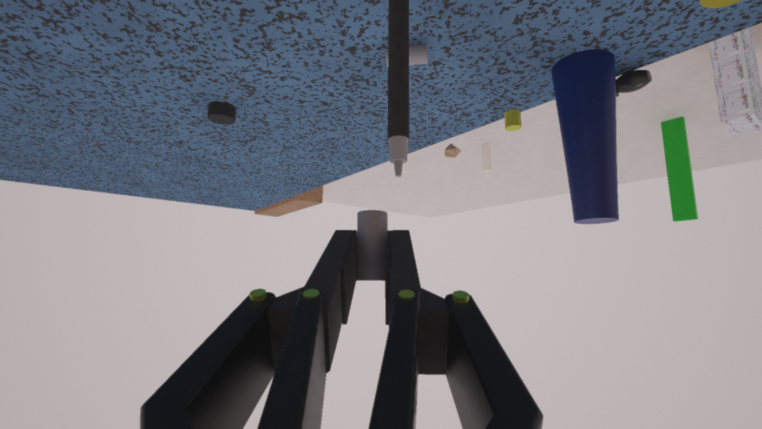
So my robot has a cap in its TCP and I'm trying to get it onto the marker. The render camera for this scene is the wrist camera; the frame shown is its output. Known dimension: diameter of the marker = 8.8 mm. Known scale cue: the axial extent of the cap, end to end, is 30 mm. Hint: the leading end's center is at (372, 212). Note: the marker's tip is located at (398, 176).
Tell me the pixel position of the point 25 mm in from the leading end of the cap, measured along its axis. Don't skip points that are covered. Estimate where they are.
(371, 269)
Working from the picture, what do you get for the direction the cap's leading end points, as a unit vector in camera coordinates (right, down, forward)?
[0.00, -0.98, 0.18]
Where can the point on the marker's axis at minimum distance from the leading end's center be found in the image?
(398, 212)
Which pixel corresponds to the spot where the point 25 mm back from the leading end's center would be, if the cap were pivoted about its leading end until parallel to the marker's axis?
(371, 269)
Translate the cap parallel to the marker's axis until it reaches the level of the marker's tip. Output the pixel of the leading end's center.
(373, 176)
